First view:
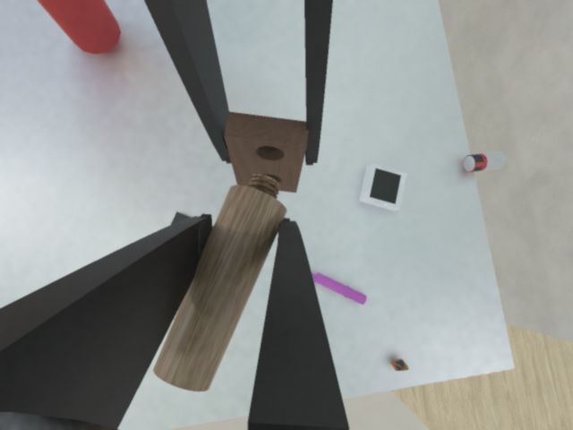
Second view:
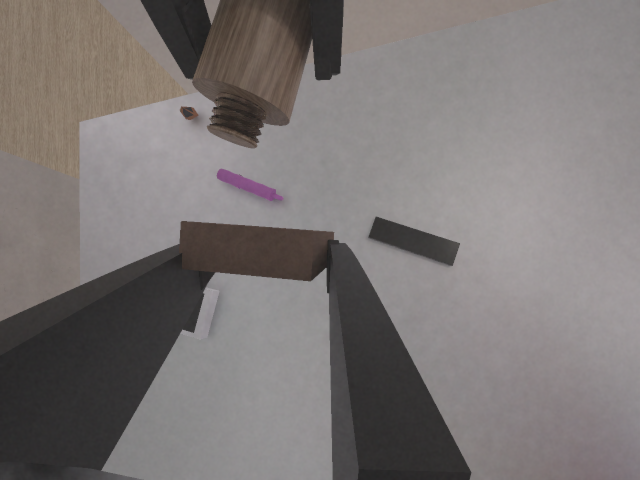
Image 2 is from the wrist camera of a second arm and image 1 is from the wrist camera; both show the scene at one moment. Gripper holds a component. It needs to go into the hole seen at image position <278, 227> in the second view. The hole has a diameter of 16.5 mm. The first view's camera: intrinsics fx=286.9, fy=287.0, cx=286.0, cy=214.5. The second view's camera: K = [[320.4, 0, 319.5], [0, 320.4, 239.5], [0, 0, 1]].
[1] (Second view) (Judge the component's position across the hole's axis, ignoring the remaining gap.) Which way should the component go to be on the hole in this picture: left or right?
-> right
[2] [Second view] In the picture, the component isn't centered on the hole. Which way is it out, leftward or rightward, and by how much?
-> Leftward, 19 mm
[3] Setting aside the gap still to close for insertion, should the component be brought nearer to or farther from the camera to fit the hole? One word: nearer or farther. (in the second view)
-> farther
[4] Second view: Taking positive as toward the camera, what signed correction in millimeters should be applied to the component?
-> -51 mm
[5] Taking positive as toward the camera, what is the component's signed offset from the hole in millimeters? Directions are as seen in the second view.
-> +51 mm
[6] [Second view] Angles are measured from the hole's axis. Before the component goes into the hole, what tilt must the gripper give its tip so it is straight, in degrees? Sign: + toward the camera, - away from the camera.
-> +4°
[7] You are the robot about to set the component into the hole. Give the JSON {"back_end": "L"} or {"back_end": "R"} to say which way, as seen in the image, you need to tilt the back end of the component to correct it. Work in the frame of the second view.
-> {"back_end": "L"}
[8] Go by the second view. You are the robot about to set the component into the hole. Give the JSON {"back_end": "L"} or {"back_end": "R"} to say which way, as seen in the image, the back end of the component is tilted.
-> {"back_end": "R"}
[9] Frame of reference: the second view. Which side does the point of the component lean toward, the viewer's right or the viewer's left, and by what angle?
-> The viewer's left, 13°
